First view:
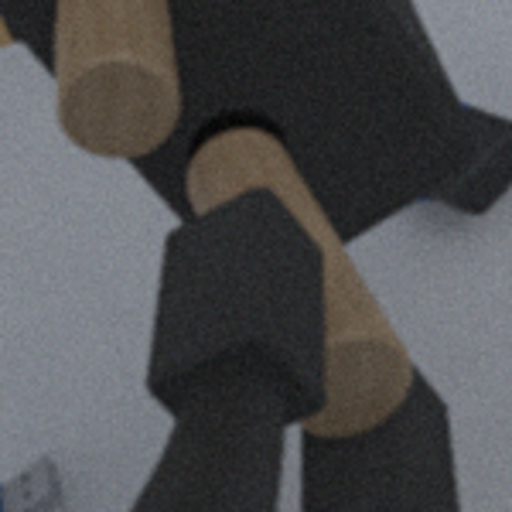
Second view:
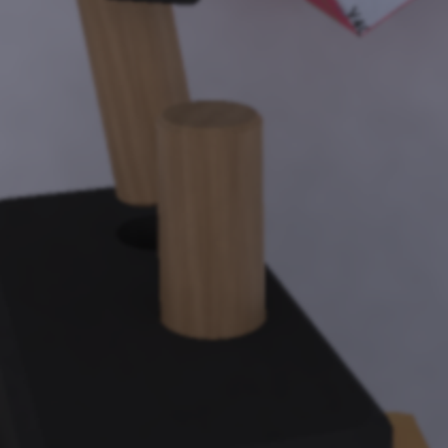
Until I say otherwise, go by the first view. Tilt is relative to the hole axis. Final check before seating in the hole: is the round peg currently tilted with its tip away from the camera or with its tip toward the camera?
It is tilted with its tip 2° away from the camera.

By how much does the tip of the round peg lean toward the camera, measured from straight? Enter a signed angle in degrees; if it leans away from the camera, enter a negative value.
-2°

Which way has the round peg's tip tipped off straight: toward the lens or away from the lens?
Away from the lens, by 2°.

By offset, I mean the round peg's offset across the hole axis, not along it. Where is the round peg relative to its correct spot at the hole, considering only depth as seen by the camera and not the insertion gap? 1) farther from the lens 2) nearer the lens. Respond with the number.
2

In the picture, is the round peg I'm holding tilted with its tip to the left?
Yes

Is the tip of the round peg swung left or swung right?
It's swung left.
